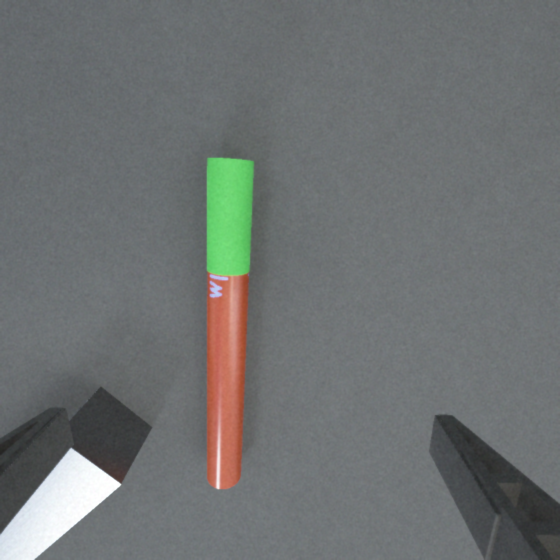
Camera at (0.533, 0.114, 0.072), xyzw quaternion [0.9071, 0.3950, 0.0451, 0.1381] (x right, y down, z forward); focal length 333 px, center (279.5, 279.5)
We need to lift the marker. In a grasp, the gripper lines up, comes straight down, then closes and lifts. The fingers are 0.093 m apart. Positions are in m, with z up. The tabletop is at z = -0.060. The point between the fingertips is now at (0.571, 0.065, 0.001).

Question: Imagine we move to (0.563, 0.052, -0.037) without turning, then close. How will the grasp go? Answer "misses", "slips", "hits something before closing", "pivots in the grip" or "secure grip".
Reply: misses

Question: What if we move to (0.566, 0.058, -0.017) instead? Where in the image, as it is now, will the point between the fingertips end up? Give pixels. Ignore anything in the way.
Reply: (227, 391)

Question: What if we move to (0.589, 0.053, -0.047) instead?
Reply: (271, 389)

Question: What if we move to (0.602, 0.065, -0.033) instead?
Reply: (316, 414)

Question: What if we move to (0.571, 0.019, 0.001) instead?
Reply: (135, 517)

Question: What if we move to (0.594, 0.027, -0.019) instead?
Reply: (225, 488)

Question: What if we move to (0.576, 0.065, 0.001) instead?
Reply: (262, 442)

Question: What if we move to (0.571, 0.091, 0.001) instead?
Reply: (324, 370)

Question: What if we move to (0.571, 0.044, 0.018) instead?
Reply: (172, 538)
